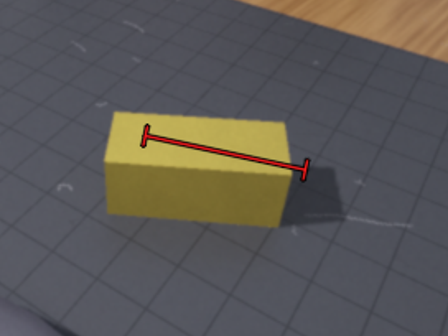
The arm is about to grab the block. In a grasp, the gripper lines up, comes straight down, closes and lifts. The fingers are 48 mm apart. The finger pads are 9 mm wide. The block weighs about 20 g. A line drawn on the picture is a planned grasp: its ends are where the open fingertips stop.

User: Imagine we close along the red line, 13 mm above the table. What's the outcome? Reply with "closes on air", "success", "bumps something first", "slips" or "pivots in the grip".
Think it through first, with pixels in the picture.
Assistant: Open fingertips: (145, 135) and (305, 169)
Way in: a finger hits the block at (135, 122).
Answer: bumps something first
